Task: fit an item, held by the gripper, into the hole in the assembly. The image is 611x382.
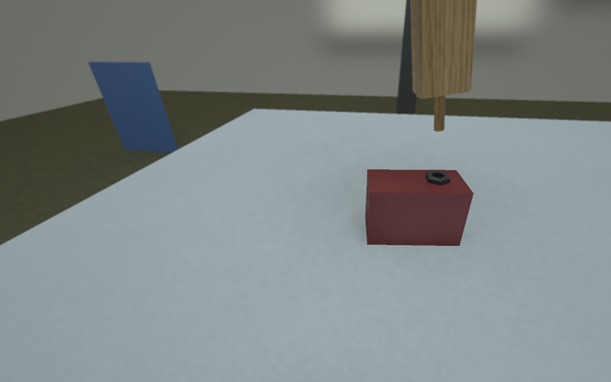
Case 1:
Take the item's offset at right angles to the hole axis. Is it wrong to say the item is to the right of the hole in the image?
Yes

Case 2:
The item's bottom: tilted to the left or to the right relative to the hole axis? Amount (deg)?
Right, 8 degrees

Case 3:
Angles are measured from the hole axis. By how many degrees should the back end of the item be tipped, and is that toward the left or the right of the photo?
8°, toward the right.

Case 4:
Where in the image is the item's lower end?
(439, 130)

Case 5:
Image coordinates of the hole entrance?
(438, 175)

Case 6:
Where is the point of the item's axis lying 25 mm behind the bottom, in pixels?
(439, 82)

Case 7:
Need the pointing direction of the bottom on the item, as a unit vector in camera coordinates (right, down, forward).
[0.16, 0.85, 0.51]

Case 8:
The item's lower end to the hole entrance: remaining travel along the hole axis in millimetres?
27.7 mm

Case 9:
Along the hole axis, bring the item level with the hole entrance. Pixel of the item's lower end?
(431, 174)
